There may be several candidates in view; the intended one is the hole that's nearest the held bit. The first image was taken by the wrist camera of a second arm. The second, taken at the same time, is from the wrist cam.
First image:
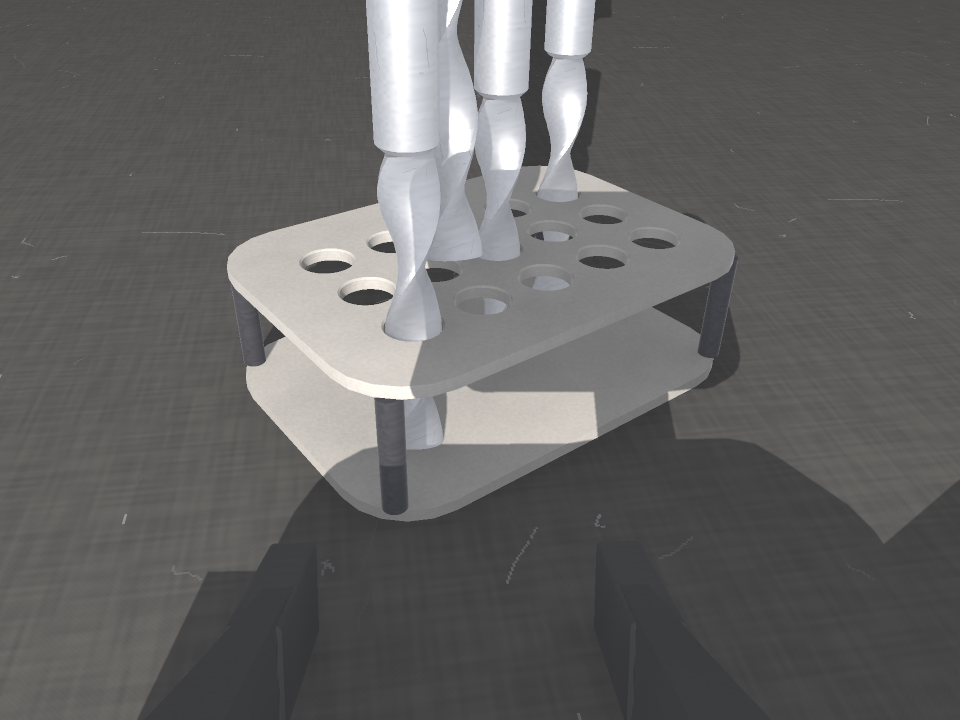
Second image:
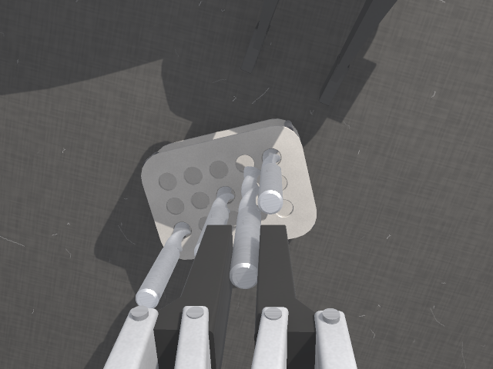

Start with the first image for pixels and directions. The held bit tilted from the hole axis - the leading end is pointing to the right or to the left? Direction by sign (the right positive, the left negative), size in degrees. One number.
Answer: 2.9
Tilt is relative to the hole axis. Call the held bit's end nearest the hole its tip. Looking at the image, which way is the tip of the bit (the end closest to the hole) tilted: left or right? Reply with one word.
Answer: right
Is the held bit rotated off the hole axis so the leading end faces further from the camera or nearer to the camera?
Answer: nearer
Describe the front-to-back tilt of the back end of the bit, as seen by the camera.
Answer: Leaning away from the camera
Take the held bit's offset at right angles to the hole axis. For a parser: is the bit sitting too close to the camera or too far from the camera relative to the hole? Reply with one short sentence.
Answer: It is too close to the camera.
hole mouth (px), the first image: [482, 299]
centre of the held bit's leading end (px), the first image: [454, 256]
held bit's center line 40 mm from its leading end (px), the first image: [442, 28]
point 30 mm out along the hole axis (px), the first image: [485, 149]
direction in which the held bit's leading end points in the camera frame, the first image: [0.04, 0.87, 0.49]
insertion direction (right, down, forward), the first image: [-0.01, 0.84, 0.55]
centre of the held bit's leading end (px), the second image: [253, 170]
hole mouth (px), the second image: [244, 164]
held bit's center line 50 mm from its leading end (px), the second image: [250, 206]
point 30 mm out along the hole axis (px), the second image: [241, 177]
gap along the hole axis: 9.6 mm
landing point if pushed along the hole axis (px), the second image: [253, 166]
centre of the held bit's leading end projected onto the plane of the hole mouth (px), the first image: [454, 300]
